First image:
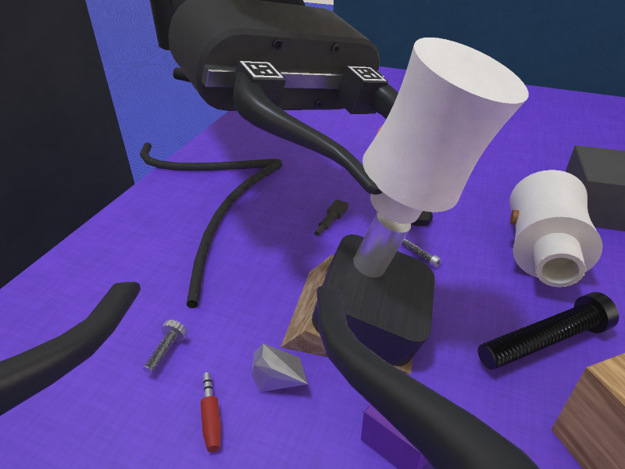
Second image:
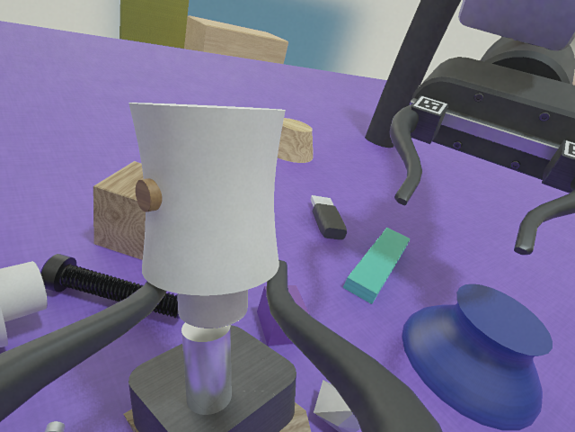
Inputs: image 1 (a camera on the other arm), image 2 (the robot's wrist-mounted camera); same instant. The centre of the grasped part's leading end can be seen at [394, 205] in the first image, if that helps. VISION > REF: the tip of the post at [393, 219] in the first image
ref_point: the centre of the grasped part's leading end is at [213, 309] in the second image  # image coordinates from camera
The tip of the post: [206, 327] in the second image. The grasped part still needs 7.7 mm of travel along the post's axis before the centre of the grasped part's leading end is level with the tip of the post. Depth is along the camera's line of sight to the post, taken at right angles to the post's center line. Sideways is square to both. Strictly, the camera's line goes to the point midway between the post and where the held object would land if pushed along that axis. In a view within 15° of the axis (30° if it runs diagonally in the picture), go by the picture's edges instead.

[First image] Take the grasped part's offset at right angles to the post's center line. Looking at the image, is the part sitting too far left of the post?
Yes

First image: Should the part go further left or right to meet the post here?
right

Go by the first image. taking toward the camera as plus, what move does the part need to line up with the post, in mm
-2 mm

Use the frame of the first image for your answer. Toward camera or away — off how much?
2 mm toward the camera.

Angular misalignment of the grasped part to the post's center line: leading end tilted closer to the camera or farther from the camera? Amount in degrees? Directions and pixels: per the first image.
Farther, 1°

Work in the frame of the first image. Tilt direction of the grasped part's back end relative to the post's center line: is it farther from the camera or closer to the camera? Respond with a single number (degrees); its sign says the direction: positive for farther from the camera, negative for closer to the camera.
-1
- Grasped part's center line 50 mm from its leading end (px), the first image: [451, 104]
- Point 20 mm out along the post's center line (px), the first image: [413, 184]
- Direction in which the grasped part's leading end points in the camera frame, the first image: [-0.29, 0.69, 0.67]
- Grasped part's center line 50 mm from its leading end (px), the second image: [211, 157]
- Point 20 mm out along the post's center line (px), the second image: [204, 273]
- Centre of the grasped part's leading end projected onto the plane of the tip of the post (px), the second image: [214, 329]
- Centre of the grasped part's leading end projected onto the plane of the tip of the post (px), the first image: [387, 218]

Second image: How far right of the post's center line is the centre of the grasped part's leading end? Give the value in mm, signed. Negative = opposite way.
3
